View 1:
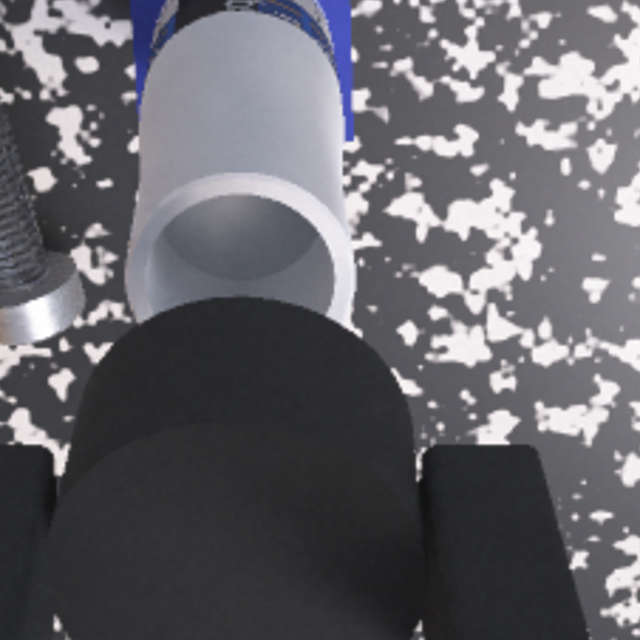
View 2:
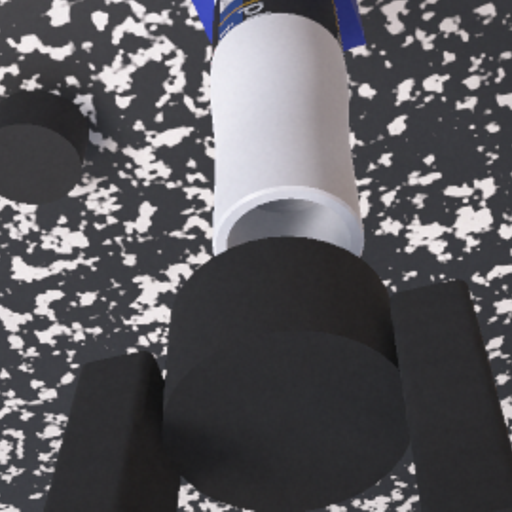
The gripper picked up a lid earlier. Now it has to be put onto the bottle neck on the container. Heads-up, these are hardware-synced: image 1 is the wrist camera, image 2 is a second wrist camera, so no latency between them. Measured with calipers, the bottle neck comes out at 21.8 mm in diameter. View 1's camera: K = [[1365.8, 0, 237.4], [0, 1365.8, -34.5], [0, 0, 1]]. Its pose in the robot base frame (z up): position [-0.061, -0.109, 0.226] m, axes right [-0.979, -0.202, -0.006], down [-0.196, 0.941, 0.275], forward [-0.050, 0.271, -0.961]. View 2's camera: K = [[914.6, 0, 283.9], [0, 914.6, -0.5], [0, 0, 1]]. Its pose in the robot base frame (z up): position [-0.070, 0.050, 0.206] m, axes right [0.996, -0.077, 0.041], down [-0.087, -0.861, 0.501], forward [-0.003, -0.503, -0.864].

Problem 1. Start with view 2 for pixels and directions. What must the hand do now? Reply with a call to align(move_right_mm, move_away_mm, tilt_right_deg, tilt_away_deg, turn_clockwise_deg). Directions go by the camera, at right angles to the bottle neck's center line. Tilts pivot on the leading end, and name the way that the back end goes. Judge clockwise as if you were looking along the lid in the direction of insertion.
align(1.5, 4.4, -1, 5, 0)
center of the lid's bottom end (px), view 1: (244, 436)
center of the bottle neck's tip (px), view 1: (240, 280)
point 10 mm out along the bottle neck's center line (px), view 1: (239, 337)
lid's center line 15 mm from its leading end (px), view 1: (234, 577)
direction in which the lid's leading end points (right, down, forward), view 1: [0.05, -0.36, 0.93]
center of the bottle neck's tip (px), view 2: (288, 245)
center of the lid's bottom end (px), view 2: (281, 324)
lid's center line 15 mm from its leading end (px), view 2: (289, 425)
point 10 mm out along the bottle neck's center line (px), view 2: (292, 300)
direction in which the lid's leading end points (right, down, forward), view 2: [-0.06, -0.42, 0.91]
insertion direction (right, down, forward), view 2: [-0.04, -0.50, 0.86]
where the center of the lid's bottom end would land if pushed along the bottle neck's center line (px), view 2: (276, 223)
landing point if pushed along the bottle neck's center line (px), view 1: (244, 324)

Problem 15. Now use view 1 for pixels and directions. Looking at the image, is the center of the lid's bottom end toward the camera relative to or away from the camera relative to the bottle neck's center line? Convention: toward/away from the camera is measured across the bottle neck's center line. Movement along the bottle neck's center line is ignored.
away
